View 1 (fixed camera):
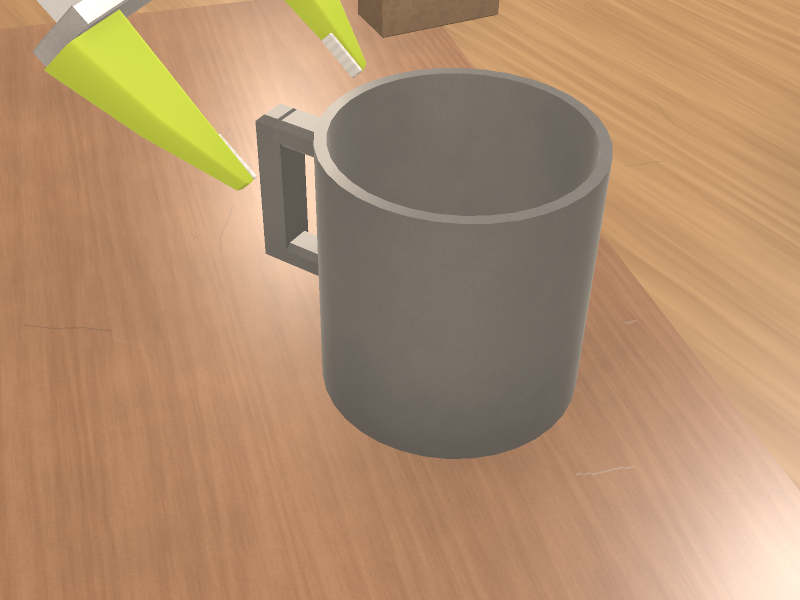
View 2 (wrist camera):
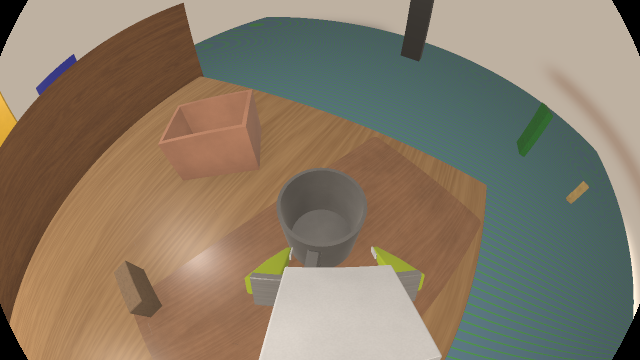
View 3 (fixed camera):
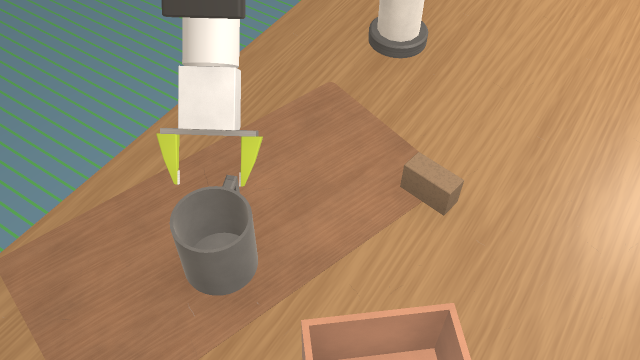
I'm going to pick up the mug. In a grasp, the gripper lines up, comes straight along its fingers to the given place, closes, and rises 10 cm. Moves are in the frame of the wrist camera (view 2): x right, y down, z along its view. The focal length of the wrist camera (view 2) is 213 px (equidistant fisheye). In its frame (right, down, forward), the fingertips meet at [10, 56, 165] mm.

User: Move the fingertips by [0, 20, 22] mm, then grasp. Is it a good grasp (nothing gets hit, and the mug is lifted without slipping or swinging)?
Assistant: Yes

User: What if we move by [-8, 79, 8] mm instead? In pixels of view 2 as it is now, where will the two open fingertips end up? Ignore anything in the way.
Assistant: [289, 320] and [354, 320]

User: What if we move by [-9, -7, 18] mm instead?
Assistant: [285, 235] and [357, 235]

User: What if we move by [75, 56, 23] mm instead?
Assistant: [373, 292] and [429, 285]

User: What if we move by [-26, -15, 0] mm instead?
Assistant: [260, 230] and [339, 232]
